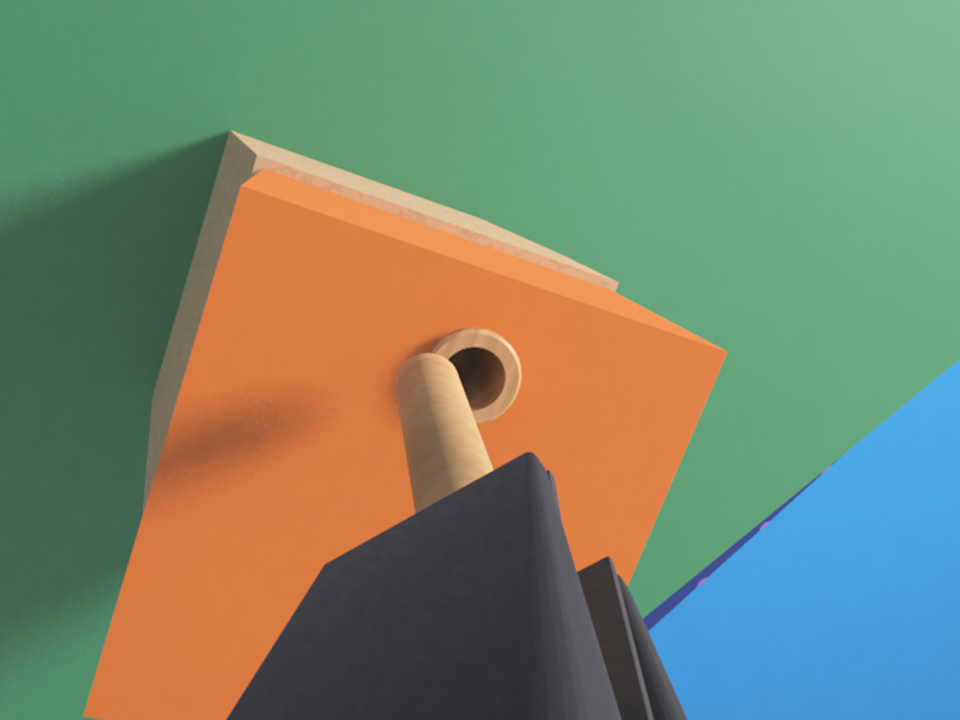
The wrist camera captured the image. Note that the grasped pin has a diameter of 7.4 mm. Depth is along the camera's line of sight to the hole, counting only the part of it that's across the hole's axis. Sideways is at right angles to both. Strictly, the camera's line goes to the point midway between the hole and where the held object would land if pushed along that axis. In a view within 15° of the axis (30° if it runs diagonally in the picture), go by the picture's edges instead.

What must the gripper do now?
Tilt the grasped pin's back end 4° right and 3° towards the camera, pivoting on its tip. Shift the grasped pin 5.0 mm right and 4.0 mm away from the camera. Then guide it straight in.
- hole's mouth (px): (473, 379)
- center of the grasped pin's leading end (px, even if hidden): (426, 380)
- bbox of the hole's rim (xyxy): [440, 347, 505, 410]
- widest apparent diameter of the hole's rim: 66 px
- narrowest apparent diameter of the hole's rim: 62 px
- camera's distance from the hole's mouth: 10.1 cm
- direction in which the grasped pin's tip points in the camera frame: [-0.15, -0.33, 0.93]
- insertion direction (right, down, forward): [-0.19, -0.26, 0.95]
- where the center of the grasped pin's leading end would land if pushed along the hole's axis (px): (421, 371)
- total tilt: 5°
